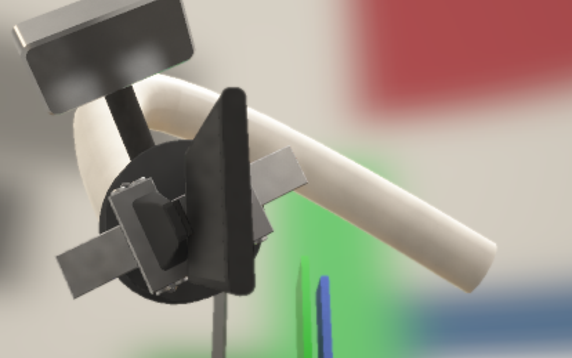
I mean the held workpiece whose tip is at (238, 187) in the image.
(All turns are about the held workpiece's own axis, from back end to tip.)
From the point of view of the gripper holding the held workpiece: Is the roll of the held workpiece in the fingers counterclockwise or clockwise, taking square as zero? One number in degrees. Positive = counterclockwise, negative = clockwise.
23

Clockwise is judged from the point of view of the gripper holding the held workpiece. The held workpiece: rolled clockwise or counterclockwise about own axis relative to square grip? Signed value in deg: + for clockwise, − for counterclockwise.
-23

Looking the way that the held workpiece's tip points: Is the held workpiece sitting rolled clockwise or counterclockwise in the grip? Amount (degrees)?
counterclockwise, 23°

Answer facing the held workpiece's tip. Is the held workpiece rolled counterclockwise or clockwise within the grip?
clockwise
